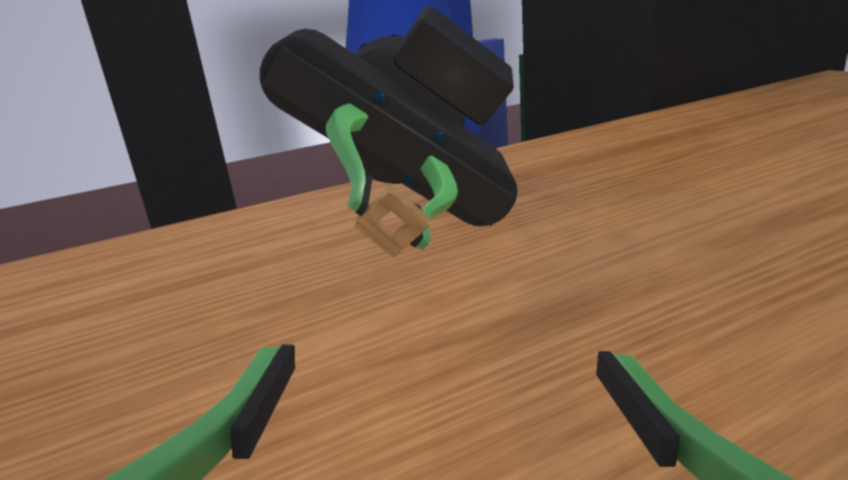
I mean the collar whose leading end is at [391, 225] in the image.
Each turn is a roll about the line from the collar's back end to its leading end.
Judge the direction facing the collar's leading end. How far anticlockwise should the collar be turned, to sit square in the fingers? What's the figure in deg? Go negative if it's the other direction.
10

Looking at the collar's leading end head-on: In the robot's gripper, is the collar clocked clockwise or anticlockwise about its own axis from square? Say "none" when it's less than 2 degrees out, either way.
clockwise

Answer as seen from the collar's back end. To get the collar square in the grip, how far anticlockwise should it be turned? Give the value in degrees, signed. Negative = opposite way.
-10

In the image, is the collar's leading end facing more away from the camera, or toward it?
toward

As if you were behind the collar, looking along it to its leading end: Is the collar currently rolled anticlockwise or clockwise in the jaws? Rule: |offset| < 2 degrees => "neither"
anticlockwise
